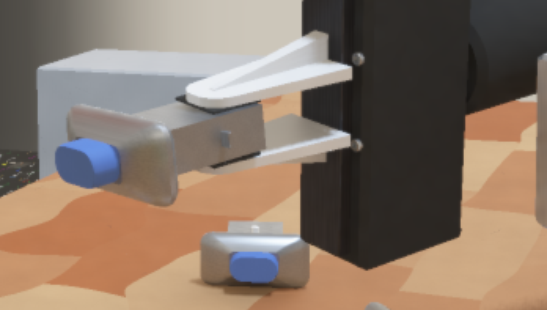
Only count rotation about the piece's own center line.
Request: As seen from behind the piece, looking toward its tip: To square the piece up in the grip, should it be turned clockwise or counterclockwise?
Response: Counterclockwise
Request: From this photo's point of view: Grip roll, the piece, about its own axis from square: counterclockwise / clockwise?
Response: Counterclockwise
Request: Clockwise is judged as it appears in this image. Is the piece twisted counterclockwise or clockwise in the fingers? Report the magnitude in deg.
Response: Counterclockwise, 7°
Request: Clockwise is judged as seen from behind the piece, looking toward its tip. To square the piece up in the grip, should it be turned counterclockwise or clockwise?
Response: Counterclockwise
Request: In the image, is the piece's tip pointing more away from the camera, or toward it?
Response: Toward
